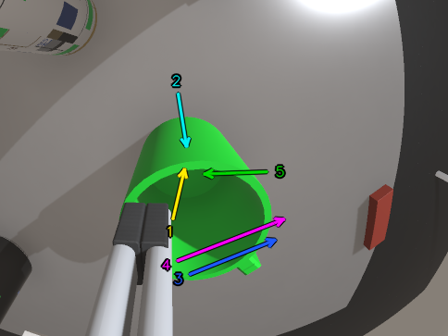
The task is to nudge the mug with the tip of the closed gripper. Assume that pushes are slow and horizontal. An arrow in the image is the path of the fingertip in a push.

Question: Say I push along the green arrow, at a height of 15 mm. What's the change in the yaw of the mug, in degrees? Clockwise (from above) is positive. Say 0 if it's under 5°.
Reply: 0
